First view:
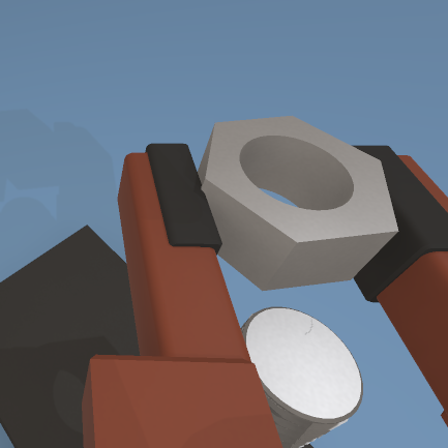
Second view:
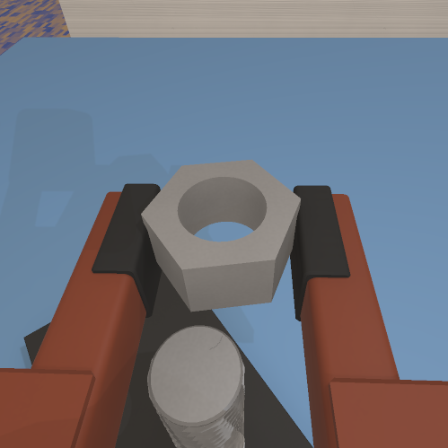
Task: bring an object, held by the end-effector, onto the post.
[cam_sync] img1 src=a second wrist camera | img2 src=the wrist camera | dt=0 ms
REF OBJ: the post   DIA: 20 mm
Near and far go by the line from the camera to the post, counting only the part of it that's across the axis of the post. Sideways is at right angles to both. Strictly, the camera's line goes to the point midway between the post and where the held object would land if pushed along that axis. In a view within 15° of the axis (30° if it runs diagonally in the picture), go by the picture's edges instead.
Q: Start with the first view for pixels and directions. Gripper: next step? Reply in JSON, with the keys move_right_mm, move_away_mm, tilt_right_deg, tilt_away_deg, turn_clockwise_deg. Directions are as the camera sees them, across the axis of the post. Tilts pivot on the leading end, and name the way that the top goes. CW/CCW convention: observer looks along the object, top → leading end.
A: {"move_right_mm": 18.6, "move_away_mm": -23.1, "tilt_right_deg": 0, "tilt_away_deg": 0, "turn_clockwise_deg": 0}
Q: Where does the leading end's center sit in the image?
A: (264, 221)
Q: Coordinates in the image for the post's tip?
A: (301, 358)
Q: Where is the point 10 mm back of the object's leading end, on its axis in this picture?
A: (280, 192)
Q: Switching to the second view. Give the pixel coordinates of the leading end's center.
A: (225, 251)
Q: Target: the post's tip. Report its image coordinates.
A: (195, 370)
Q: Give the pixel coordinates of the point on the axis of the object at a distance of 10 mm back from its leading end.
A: (223, 226)
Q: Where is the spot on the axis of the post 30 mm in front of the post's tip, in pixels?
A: (176, 292)
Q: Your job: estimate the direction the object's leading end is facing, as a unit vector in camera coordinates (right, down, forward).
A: [0.02, 0.74, 0.67]
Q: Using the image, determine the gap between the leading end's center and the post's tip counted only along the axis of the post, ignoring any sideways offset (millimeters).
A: 0.2 mm
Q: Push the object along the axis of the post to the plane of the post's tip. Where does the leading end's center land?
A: (225, 251)
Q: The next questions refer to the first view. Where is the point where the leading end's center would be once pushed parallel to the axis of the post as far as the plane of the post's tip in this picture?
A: (263, 221)
